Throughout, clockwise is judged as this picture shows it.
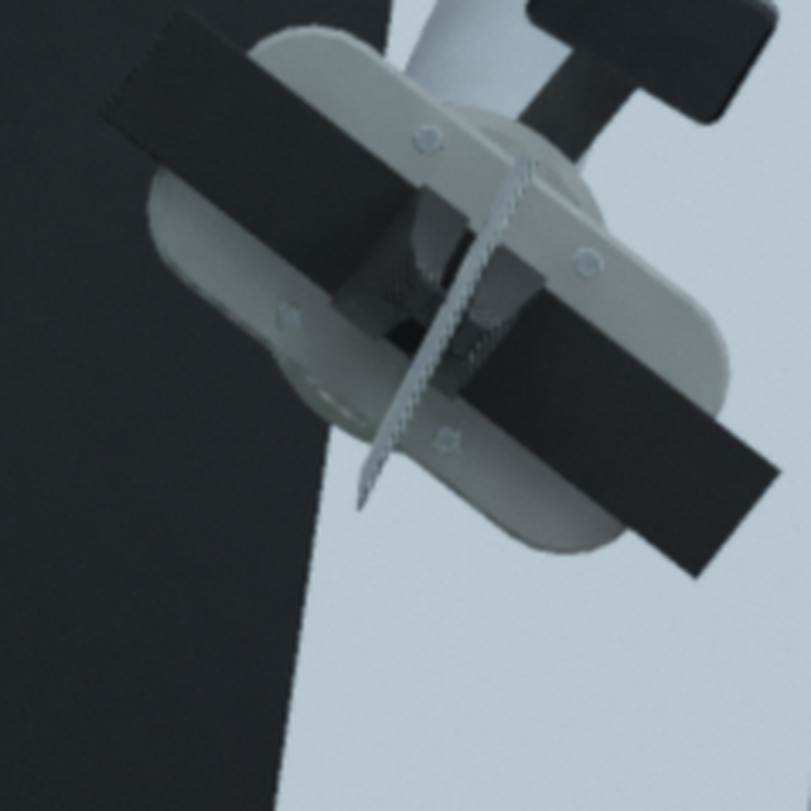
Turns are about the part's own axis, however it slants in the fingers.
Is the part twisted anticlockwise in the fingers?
Yes

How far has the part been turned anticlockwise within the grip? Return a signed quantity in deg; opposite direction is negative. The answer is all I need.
11
